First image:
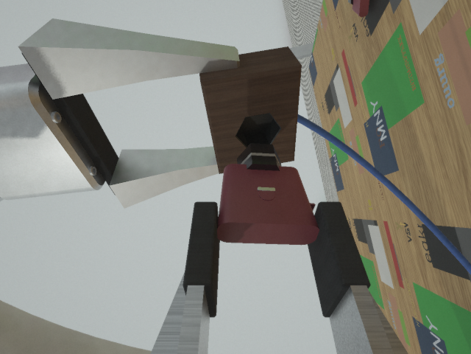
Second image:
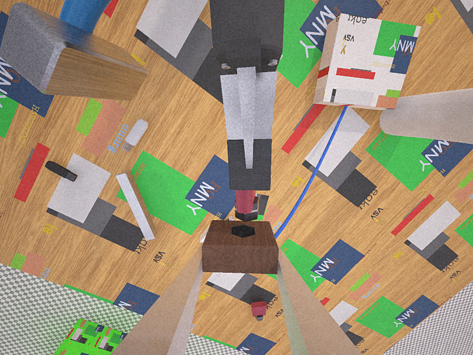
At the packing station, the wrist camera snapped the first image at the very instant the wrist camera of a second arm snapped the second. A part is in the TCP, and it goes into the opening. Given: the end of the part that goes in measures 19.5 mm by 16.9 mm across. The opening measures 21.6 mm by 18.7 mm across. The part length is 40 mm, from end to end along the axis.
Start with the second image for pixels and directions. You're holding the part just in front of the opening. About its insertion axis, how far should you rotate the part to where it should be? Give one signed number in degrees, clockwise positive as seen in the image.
-11°
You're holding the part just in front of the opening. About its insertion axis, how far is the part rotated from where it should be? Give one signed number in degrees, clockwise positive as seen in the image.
+11°
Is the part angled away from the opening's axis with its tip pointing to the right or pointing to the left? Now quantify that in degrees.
2° right
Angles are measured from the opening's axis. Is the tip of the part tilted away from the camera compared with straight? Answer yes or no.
yes
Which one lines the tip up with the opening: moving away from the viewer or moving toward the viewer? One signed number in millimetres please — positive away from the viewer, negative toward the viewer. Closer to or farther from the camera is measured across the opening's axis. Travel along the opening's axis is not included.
2.9
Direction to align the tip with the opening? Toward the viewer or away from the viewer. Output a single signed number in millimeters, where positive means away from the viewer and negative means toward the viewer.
2.9
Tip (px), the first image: (258, 158)
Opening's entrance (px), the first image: (258, 132)
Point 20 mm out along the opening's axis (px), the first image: (267, 160)
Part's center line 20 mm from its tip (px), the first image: (262, 190)
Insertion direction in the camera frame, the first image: [-0.14, -0.71, 0.69]
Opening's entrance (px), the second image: (243, 230)
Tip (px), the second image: (247, 215)
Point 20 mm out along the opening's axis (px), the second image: (243, 207)
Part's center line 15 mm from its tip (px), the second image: (246, 197)
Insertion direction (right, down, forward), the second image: [-0.01, 0.98, 0.21]
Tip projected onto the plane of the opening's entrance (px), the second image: (246, 232)
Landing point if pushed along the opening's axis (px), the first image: (252, 138)
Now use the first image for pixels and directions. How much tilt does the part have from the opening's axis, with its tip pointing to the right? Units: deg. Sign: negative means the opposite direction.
6
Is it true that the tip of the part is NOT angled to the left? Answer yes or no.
yes
